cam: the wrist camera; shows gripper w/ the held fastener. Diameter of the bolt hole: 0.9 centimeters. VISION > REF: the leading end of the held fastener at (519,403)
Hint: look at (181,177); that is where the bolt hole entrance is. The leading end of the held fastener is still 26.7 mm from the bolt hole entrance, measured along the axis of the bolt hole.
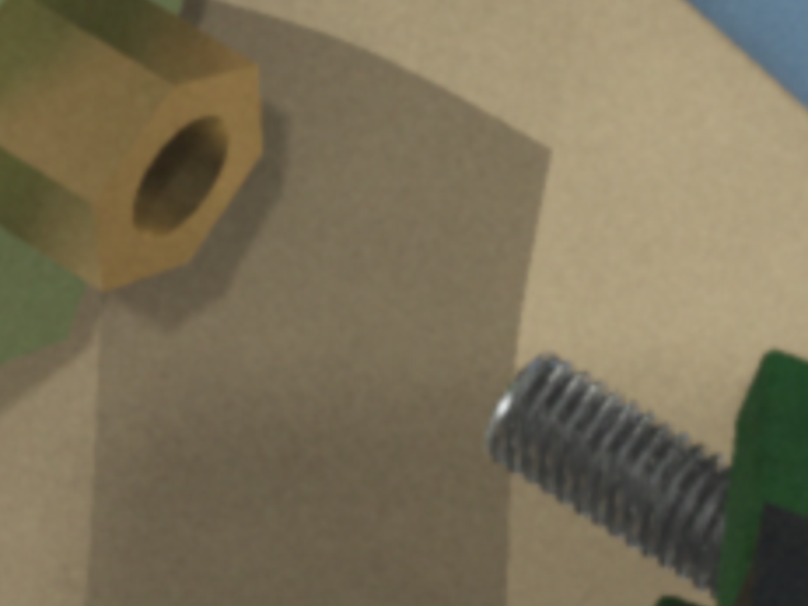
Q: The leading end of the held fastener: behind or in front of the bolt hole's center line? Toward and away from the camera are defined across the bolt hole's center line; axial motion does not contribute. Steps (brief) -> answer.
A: Tip at (519,403), bolt hole at (181,177)
Gap along the axis ≈ 26.7 mm
Pushed straight in, it lands at (192,199)
Its miss has a component of 21.9 px away from the viewer
Scale that way ≈ 7.19 px/mm
Offset = 21.9 / 7.19 = 3.0 mm
Answer: Behind
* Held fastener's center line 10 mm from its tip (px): (648,483)
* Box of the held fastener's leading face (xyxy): [481, 350, 556, 456]
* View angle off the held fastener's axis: 71°
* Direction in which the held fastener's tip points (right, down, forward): [-0.84, -0.47, 0.27]
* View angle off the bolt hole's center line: 62°
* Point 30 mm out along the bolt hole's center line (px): (555,409)
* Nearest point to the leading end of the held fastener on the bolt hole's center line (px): (512,383)
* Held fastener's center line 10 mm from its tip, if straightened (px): (648,483)
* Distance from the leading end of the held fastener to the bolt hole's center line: 3.2 mm
